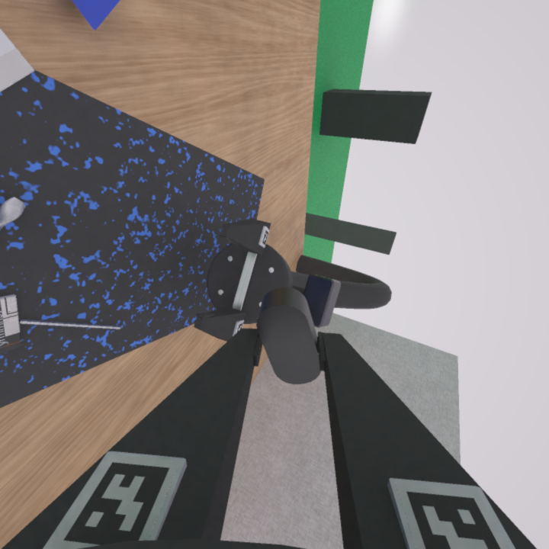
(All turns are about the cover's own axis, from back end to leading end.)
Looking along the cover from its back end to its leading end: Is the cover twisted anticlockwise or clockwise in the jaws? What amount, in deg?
anticlockwise, 18°
